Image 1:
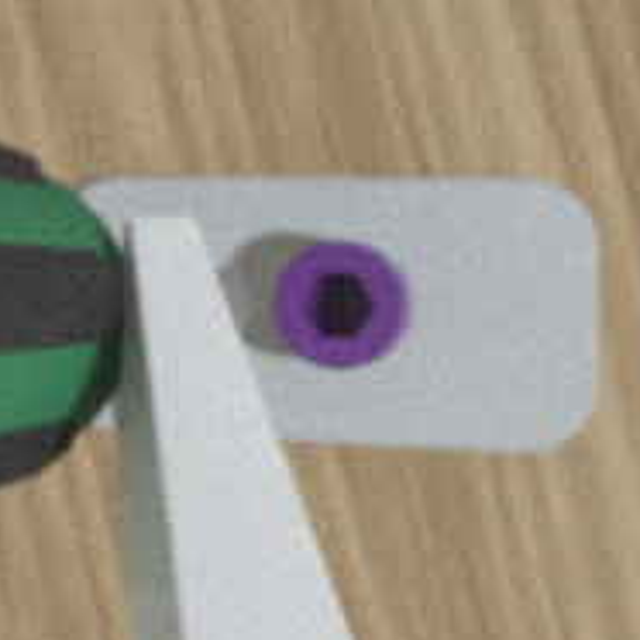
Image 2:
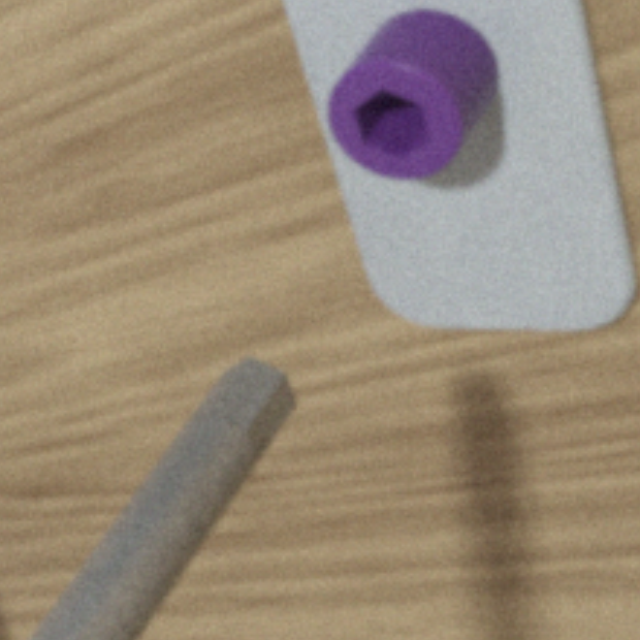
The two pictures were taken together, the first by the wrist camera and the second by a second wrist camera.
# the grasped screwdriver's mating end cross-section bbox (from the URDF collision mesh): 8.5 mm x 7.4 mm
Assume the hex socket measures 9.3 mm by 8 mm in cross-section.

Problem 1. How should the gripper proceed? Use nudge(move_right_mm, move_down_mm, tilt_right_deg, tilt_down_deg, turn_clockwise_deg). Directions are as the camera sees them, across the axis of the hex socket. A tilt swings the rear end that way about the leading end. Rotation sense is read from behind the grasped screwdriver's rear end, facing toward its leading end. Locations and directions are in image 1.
nudge(7.4, 0.5, 0, 0, 1)
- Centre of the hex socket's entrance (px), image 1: (337, 305)
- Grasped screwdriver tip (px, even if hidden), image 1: (217, 305)
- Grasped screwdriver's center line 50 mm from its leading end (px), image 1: (96, 310)
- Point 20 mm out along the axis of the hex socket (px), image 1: (312, 308)
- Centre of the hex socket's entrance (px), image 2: (391, 124)
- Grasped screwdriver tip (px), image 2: (263, 384)
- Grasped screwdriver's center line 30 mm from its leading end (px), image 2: (125, 580)
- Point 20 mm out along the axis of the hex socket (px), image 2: (316, 230)
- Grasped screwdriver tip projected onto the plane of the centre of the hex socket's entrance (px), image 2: (404, 179)
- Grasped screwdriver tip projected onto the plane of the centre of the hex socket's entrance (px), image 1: (276, 300)
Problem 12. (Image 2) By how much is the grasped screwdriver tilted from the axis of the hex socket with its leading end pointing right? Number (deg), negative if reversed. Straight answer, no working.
0
